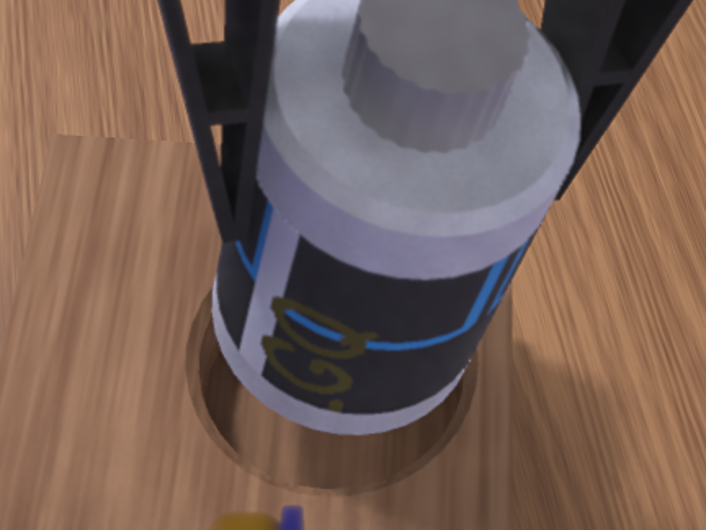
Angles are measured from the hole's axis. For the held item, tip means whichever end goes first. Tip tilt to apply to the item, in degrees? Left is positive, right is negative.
-9°
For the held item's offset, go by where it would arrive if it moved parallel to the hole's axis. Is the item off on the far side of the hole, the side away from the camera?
Yes
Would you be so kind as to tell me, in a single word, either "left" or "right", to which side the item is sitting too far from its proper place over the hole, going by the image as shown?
right
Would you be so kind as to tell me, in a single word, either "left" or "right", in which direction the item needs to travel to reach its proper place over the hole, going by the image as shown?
left
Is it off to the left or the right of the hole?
right
